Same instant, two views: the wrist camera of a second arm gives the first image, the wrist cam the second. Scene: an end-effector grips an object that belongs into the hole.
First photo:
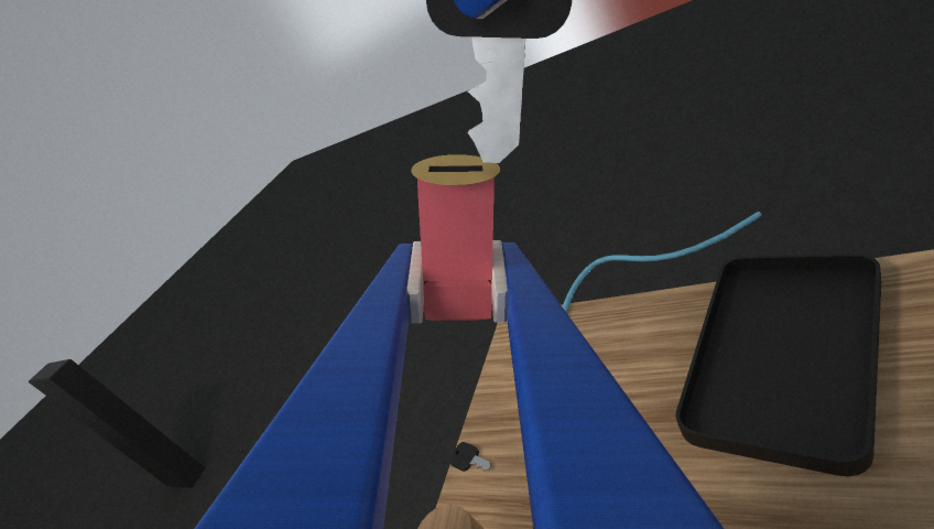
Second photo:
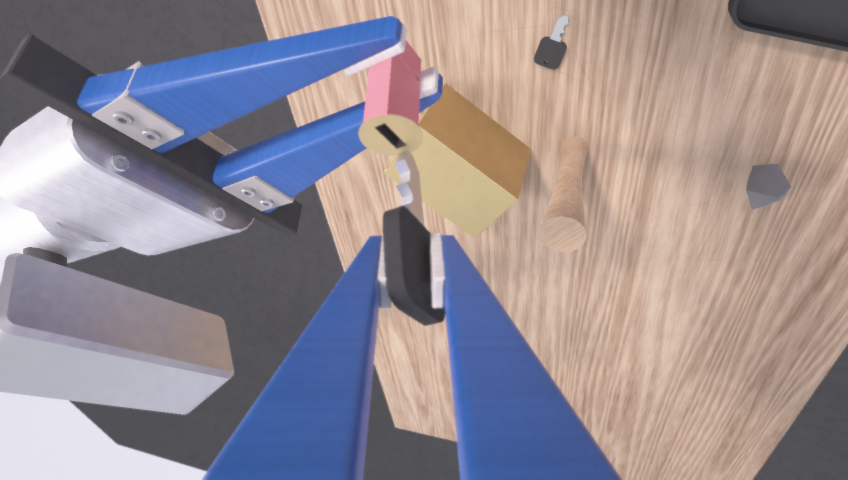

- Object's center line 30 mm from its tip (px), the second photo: [415, 273]
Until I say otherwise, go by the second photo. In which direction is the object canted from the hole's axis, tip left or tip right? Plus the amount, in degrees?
Left, 6 degrees
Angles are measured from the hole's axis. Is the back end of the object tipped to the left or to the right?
right
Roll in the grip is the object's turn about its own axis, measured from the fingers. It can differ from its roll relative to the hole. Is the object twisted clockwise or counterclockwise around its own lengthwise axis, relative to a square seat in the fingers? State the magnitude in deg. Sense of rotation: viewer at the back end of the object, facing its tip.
Counterclockwise, 24 degrees
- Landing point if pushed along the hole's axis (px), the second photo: [406, 150]
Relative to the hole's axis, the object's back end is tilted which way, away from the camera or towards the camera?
Towards
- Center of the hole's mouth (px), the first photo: [455, 169]
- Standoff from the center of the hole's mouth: 1.2 mm
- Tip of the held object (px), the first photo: [491, 161]
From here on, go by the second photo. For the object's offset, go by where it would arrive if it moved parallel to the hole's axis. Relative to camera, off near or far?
Far
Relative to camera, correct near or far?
Near
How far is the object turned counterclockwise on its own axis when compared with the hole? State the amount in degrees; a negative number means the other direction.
-8
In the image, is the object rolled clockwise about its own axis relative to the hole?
Yes
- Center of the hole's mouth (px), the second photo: [391, 136]
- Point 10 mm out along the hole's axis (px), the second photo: [388, 174]
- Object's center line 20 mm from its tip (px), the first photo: [497, 24]
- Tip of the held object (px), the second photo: [405, 154]
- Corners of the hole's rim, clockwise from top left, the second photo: [374, 127], [384, 122], [407, 145], [396, 148]
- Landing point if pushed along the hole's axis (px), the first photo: [491, 168]
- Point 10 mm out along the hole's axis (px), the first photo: [454, 105]
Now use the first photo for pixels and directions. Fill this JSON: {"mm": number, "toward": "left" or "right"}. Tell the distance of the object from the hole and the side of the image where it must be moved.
{"mm": 5.8, "toward": "left"}
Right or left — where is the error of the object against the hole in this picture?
Right
